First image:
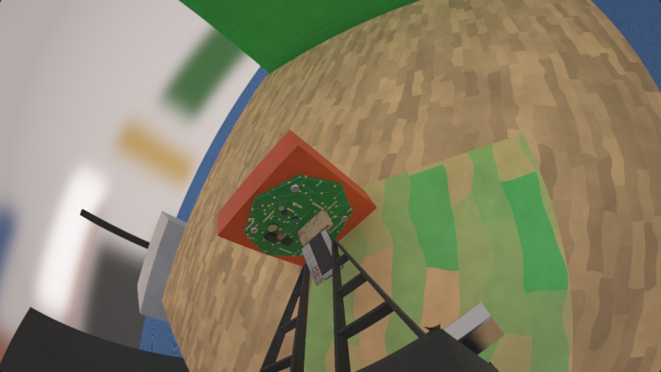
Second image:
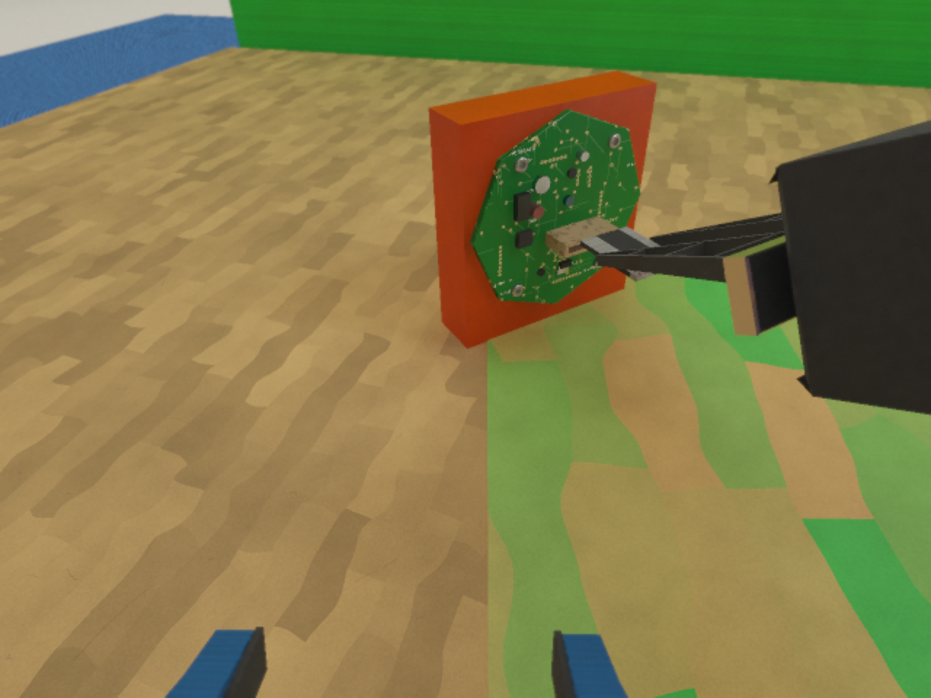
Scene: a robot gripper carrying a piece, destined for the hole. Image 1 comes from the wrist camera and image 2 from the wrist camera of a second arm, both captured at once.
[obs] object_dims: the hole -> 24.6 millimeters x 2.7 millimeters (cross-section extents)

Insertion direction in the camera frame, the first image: [-0.34, -0.59, 0.73]
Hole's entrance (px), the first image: (317, 235)
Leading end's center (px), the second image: (603, 235)
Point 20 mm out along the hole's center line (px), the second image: (624, 263)
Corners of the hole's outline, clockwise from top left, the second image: (568, 247), (615, 232), (614, 238), (568, 253)
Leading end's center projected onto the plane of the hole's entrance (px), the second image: (593, 229)
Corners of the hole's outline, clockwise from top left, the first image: (305, 244), (327, 224), (330, 225), (307, 245)
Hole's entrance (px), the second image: (592, 243)
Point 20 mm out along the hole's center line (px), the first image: (326, 256)
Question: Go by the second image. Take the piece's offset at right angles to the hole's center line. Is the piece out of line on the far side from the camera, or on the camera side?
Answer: On the camera side, 4.1 mm.
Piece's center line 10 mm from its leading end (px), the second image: (620, 245)
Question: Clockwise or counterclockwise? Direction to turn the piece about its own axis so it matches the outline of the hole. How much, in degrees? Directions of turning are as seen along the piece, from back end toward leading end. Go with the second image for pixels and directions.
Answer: Counterclockwise, 1°
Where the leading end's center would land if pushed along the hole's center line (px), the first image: (311, 232)
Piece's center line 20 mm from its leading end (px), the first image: (323, 261)
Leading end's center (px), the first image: (313, 239)
